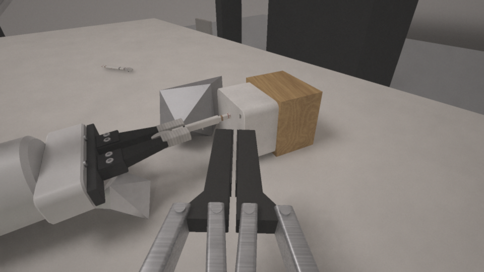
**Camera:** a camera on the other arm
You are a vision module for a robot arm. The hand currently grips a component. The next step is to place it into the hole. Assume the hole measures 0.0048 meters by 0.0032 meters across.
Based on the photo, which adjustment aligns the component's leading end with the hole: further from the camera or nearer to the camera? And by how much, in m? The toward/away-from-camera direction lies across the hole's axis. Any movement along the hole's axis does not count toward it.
Can't tell exactly from this view: somewhere between 0.0040 m nearer and 0.0060 m further. I'd look again from closer, or from another side.

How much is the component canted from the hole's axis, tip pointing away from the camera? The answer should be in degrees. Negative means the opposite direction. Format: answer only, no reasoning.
-6

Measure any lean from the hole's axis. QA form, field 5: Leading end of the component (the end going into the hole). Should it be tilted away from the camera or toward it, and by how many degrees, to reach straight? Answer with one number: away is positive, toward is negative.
6°

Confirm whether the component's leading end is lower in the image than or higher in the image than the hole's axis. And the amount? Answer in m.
Higher, 0.0034 m

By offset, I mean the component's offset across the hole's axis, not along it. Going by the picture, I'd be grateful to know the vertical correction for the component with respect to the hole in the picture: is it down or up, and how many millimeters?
Down, 3.4 mm

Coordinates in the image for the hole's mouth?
(240, 116)

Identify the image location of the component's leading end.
(230, 115)

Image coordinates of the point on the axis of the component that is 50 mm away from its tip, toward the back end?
(173, 132)

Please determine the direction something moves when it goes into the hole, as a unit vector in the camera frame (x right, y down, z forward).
[0.89, -0.26, 0.37]

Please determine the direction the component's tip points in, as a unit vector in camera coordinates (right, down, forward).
[0.91, -0.30, 0.28]

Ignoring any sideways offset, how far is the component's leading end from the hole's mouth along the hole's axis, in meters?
0.0083 m

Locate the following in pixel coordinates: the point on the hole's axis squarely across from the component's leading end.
(231, 119)

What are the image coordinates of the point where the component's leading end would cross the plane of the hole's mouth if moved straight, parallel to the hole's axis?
(239, 113)

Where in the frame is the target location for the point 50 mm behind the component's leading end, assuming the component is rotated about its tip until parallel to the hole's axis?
(172, 129)
